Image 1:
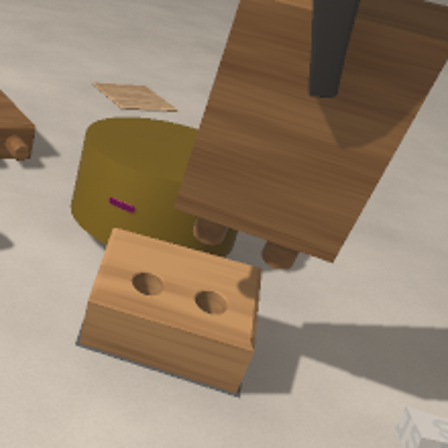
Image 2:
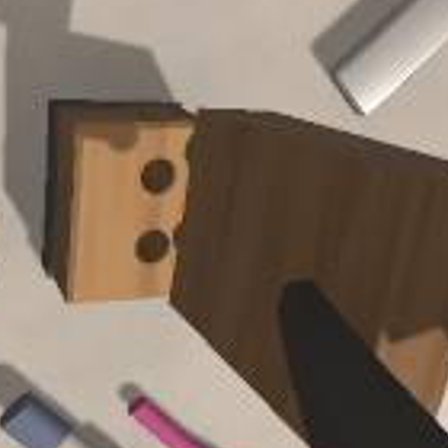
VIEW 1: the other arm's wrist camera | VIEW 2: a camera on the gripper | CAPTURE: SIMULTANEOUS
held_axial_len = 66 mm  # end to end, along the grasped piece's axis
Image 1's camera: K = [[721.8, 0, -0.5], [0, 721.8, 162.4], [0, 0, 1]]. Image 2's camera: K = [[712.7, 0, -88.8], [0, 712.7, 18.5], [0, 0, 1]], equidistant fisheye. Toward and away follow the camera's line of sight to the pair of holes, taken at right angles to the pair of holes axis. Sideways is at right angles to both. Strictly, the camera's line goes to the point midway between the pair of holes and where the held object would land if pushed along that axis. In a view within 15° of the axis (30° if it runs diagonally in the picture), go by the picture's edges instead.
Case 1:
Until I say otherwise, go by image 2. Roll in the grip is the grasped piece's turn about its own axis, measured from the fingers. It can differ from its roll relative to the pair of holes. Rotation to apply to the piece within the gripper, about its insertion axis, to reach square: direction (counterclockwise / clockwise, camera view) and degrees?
counterclockwise, 4°
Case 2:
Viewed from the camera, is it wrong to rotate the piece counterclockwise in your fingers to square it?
No
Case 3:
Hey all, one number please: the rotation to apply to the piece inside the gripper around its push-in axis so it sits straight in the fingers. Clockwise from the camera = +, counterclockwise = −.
-4°
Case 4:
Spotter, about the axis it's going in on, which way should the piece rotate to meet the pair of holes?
Counterclockwise
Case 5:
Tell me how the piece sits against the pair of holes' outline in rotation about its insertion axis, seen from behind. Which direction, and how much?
Clockwise, 4 degrees
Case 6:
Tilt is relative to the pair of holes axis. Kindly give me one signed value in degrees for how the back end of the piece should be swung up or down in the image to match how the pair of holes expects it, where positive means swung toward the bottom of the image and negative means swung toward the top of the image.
+2°
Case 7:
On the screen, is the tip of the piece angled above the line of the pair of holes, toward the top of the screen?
No
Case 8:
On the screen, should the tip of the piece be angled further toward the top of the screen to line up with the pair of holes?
Yes
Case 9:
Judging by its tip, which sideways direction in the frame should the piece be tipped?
Right
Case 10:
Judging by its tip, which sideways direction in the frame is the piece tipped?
Left
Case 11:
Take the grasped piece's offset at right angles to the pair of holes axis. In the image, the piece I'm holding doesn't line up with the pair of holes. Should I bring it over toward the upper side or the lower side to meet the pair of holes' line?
lower
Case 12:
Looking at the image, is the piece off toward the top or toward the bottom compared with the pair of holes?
It's off toward the top of the image.
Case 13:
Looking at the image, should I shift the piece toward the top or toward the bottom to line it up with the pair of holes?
Shift it toward the bottom of the image.
